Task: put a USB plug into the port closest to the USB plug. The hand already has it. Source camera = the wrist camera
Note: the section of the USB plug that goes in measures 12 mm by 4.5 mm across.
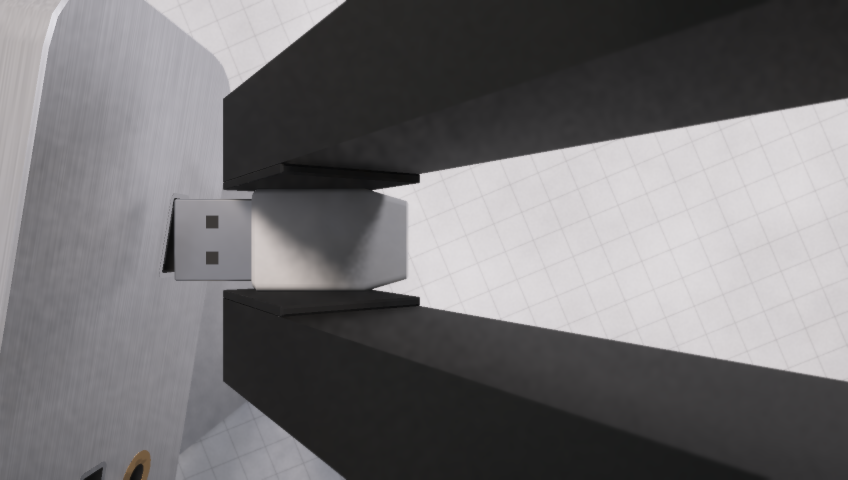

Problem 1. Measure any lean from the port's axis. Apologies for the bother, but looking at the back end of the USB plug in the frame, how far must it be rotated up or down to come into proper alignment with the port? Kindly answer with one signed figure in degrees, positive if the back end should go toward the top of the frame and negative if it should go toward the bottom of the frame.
-9°
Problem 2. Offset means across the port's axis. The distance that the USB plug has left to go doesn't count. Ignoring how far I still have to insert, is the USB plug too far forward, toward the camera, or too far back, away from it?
It's too far forward.
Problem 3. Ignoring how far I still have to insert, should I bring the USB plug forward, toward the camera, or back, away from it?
I should bring it back.
